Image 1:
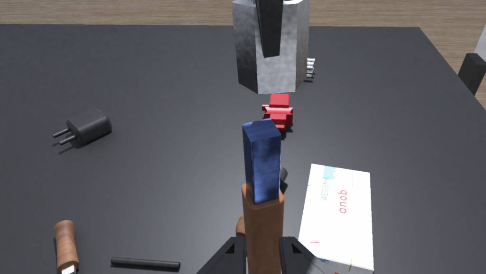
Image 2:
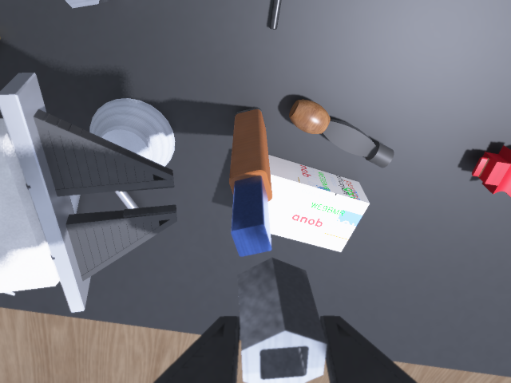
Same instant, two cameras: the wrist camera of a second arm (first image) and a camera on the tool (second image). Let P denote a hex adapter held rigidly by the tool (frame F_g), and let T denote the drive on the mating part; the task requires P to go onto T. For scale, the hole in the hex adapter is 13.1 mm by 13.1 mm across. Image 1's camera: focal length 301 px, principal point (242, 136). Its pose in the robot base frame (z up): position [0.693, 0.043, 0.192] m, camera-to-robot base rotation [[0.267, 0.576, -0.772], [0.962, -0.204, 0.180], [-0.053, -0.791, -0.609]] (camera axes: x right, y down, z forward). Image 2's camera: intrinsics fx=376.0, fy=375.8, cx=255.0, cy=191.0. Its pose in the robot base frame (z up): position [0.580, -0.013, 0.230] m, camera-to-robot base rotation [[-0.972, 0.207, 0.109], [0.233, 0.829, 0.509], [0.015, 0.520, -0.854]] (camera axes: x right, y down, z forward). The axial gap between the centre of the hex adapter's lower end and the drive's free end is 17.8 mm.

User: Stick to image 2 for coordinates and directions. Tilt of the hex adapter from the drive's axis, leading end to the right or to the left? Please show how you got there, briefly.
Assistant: Leading end at (271, 286)
20 mm back along its center line: (279, 336)
If it were straight, that would be at (275, 337)
The difference has a component of 4.4 px to the right
At about 3.44 px/mm, that's 4.4 / 3.44 = 1.3 mm
Its back end leans asin(1.3 / 20) = 4° that way, so its leading end points to the left
Final answer: Left

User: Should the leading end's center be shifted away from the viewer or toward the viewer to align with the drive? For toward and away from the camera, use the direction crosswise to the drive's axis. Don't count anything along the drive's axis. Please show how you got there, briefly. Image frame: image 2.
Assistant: Image 2: leading end at (271, 286), drive at (251, 241)
Image 1: leading end at (272, 80), drive at (261, 129)
Let g be the gap along the axis, d the offset away from image 2's camera, and s the offset to the right in image 2
s ≈ 6.4 mm
In image 2 it looks 15.3 mm out along the axis: 0.63 g + 0.78 d - 0.03 s = 15.3
In image 1 it looks 4.8 mm across the axis (right is positive): 0.99 d - 0.11 s = 4.8
Solving: g = 17.7 mm, d = 5.6 mm
Final answer: Toward

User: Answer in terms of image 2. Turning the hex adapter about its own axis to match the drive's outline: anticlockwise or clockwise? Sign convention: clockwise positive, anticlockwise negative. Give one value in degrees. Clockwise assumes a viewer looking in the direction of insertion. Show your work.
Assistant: Across its leading end, its midline runs from (238, 288) to (304, 284)
Matched to the drive, that would run from (239, 294) to (304, 278)
So it's rolled about 14° clockwise
Final answer: -14

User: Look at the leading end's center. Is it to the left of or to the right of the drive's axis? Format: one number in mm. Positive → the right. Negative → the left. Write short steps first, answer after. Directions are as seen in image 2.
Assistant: Leading end at (271, 286), drive at (251, 241)
Gap along the axis ≈ 17.8 mm
Pushed straight on, it lands at (269, 251)
Its miss has a component of 17.0 px to the right
Scale that way ≈ 2.68 px/mm
Offset = 17.0 / 2.68 = 6.3 mm
Final answer: 6.3

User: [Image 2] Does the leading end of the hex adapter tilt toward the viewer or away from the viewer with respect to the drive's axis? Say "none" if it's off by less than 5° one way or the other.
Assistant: none

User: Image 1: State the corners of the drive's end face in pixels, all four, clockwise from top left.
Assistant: (241, 124), (270, 117), (281, 135), (250, 142)

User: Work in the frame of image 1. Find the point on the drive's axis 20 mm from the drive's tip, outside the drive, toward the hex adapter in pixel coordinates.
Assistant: (260, 84)

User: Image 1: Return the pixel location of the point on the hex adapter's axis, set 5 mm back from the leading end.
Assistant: (272, 68)

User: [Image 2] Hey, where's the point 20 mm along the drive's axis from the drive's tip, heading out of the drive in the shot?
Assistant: (252, 280)

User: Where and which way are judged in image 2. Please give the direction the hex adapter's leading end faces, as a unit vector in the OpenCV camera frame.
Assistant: [-0.08, -0.50, 0.86]

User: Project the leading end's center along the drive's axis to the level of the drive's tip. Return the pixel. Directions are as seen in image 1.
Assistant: (272, 119)
